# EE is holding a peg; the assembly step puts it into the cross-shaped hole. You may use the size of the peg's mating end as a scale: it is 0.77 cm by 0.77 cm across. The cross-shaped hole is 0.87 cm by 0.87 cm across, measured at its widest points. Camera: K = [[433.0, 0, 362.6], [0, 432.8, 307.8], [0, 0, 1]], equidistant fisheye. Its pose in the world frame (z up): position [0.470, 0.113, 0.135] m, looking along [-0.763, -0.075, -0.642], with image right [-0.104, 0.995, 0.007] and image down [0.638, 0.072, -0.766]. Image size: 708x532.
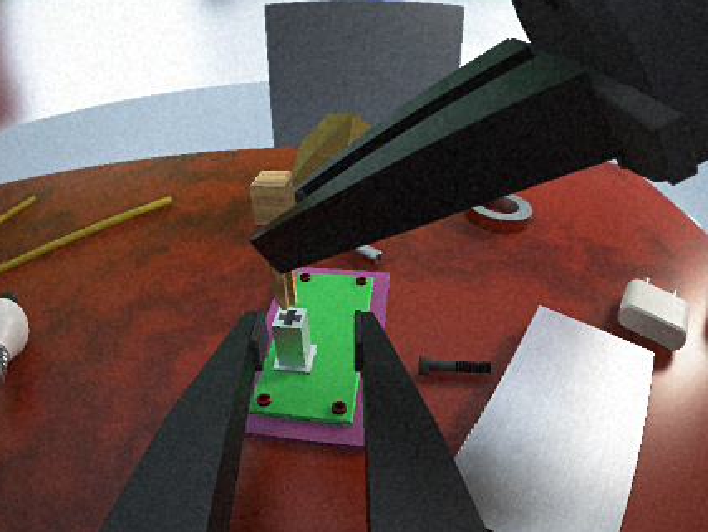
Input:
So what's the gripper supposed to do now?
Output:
It's lined up and straight, so push it straight in.
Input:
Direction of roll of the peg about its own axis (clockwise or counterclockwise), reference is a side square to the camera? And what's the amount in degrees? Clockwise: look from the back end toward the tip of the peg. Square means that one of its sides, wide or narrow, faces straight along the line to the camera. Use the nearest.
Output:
Can't tell exactly from this view: somewhere between 40.0° clockwise and 10.0° clockwise. A closer look or another angle would help.
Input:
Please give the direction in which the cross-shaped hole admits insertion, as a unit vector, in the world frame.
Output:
[0.00, 0.00, -1.00]
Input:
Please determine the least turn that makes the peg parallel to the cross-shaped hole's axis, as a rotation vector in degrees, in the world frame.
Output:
[0, 0, 0]
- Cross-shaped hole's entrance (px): [289, 317]
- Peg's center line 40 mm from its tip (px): [274, 203]
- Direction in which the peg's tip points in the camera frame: [-0.01, 0.77, 0.64]
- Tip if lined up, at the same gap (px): [287, 302]
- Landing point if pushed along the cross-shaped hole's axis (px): [288, 317]
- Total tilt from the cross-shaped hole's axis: 0.0°
